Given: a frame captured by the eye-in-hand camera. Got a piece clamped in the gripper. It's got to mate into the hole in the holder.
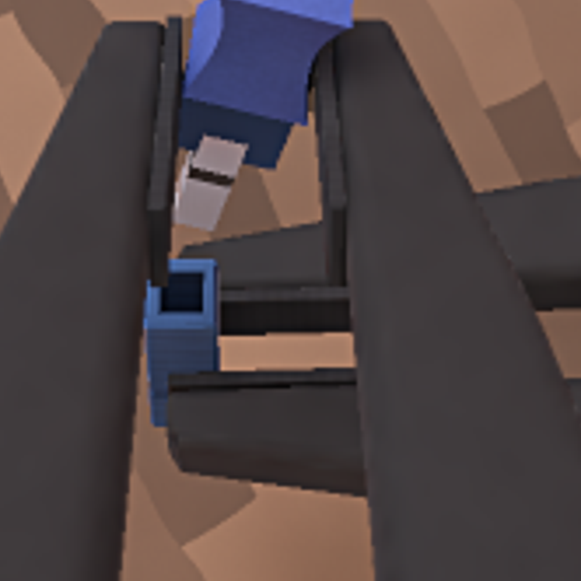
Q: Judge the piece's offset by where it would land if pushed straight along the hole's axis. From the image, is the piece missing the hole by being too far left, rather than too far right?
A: No
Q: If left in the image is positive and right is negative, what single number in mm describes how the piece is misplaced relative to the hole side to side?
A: -1.8 mm
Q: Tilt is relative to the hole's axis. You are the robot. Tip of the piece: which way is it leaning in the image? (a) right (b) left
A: b
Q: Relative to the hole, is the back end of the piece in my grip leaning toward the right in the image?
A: Yes
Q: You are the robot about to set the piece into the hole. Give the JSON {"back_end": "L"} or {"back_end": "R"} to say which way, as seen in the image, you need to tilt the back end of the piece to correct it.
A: {"back_end": "L"}
